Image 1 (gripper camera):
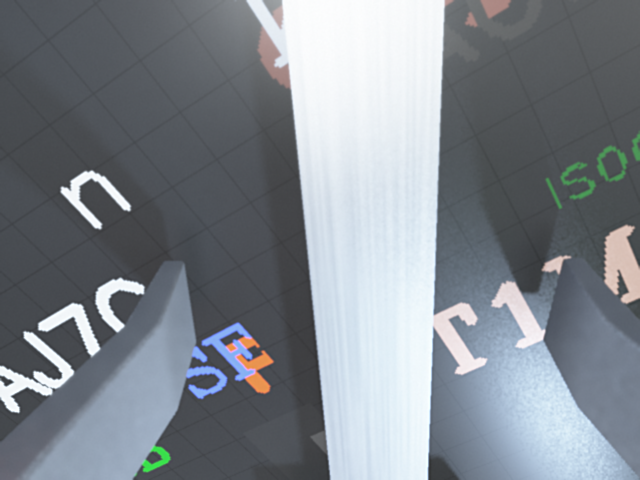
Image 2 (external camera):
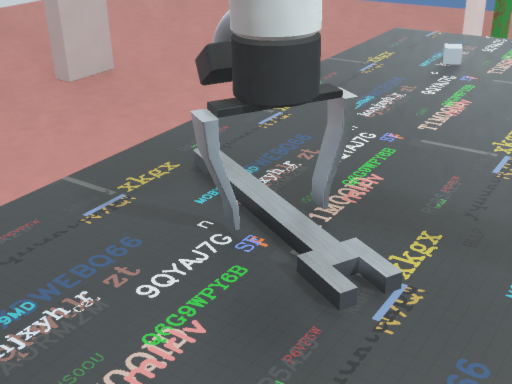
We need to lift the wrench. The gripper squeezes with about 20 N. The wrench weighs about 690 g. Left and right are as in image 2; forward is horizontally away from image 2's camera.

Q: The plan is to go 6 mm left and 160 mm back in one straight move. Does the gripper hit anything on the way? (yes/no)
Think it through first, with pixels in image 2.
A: Path of the gripper's tip: (277, 213) to (274, 346)
Height above the table: 7 mm to 7 mm
After 49 mm, a finger hits the wrench at (327, 232).
Answer: yes
